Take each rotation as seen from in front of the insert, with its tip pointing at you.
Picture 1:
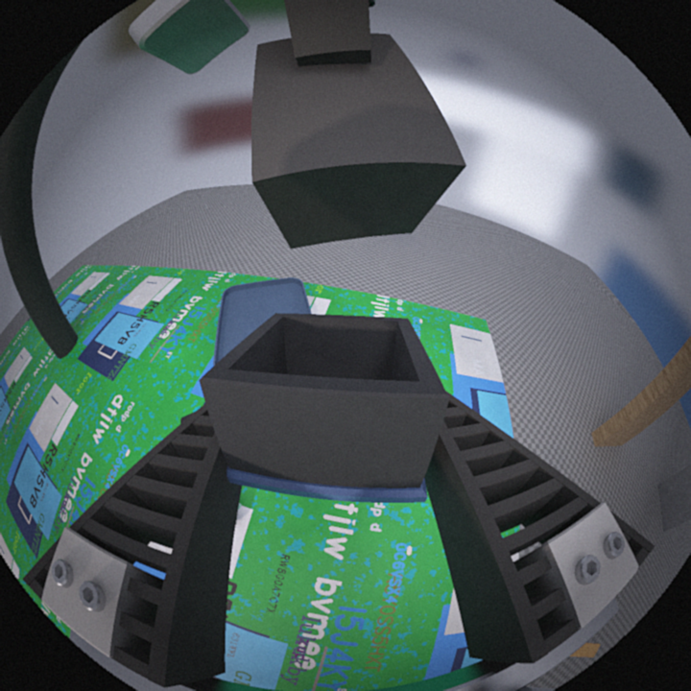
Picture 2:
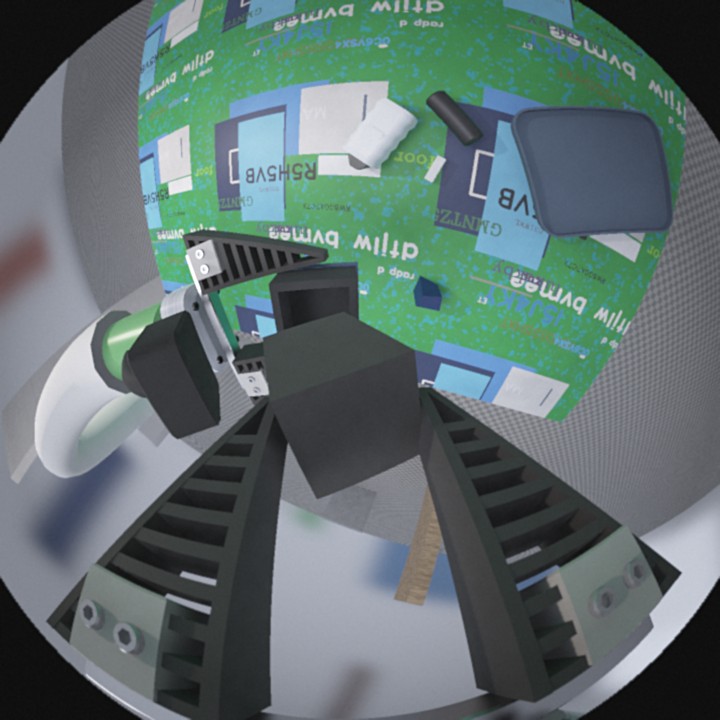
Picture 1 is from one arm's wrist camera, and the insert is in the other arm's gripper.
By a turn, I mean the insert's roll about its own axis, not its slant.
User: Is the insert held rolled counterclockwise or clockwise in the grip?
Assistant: Clockwise
